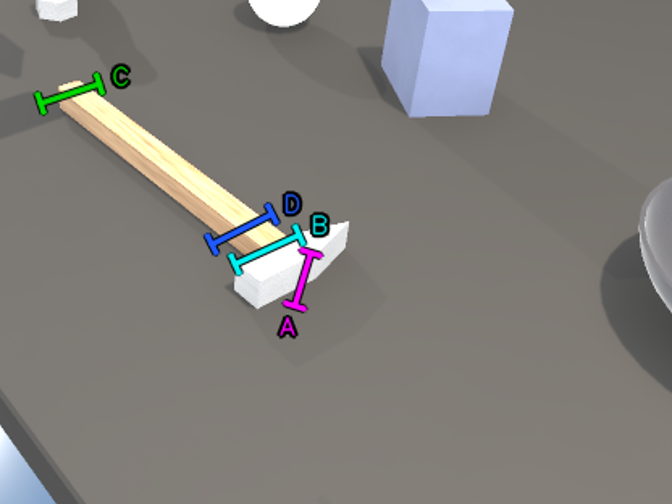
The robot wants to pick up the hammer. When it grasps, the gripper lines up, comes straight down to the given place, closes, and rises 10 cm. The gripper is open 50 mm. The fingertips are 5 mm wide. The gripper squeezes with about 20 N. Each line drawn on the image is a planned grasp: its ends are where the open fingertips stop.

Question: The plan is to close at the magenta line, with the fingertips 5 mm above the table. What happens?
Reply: A finger hits the hammer on the way in.
